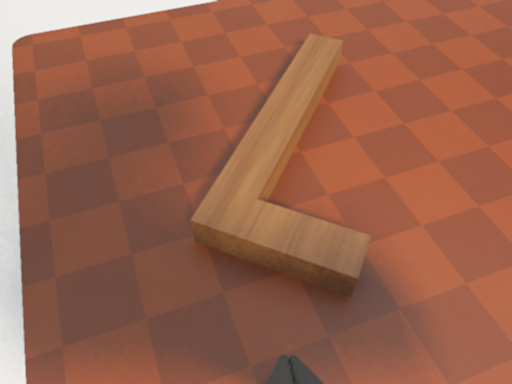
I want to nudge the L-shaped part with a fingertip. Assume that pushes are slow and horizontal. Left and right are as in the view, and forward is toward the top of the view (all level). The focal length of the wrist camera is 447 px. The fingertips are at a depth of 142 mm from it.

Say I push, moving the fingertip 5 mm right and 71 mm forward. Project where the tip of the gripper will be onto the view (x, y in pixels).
(292, 204)

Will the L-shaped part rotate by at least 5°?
No
